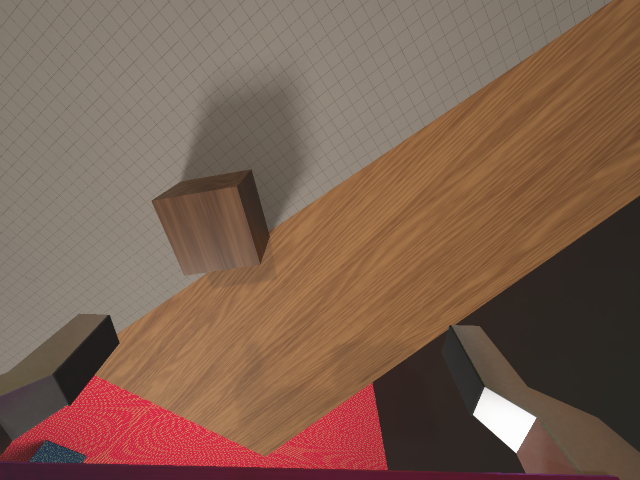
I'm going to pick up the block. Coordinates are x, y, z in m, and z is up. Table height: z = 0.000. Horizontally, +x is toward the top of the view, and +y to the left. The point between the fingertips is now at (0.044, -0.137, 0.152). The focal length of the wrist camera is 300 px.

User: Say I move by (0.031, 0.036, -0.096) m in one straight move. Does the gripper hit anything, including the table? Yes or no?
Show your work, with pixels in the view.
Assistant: Path of the gripper's tip: (281, 334) to (234, 170)
Height above the table: 0.152 m to 0.056 m
Nothing is in the way.
Answer: No

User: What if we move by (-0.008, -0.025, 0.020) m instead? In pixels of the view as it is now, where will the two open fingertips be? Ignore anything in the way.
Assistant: (170, 402) and (556, 412)

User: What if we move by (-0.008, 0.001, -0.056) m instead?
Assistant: (186, 261) and (399, 268)

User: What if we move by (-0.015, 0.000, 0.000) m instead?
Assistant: (128, 361) and (437, 370)

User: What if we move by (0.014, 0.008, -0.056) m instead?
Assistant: (161, 221) and (389, 229)

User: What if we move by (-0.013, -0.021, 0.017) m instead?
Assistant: (164, 405) and (529, 415)

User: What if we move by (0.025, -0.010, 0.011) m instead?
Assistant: (97, 285) and (519, 299)
